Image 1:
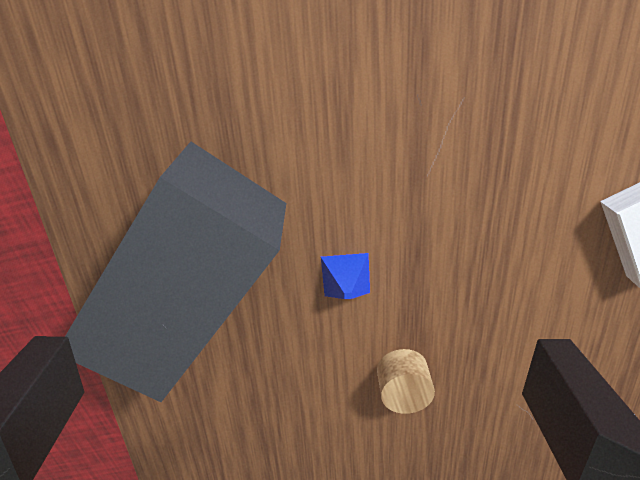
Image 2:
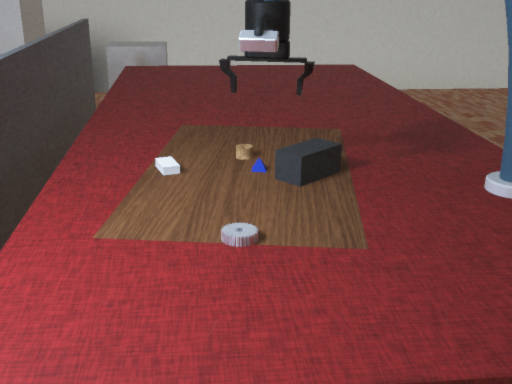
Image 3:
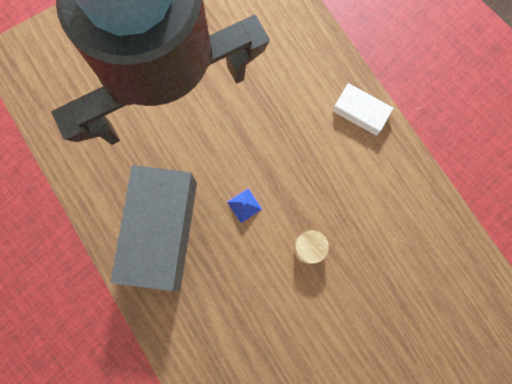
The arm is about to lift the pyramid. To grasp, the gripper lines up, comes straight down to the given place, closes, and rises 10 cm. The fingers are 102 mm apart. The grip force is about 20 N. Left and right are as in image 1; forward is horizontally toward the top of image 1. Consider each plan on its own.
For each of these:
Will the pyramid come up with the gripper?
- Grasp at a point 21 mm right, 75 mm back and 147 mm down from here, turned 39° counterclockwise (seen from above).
No
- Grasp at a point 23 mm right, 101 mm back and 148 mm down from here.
No
